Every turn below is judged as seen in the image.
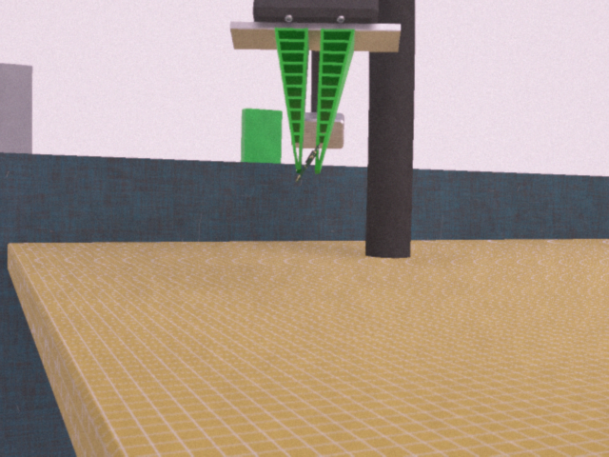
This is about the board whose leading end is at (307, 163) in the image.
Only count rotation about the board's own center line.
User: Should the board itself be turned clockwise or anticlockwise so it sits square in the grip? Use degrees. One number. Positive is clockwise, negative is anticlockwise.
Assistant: -30

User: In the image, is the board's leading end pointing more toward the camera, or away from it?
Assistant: Toward

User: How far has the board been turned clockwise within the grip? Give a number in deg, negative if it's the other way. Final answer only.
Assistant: 30
